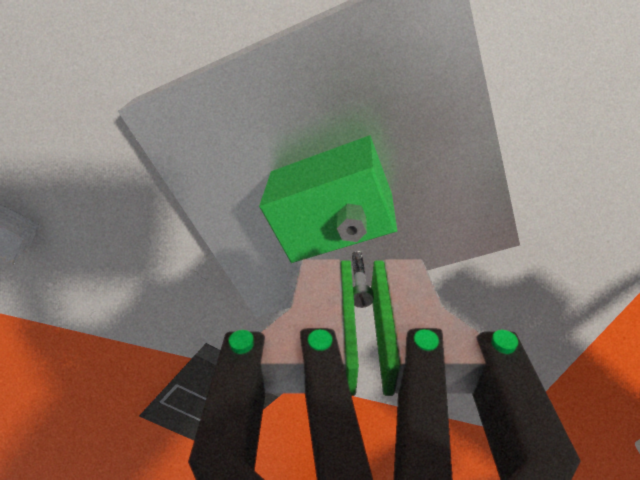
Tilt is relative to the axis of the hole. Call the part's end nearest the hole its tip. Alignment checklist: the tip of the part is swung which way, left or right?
left

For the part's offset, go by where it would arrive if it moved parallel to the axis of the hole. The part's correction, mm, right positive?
-1.5 mm

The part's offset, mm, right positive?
1.5 mm

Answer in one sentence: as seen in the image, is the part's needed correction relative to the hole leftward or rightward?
Its needed correction is leftward.
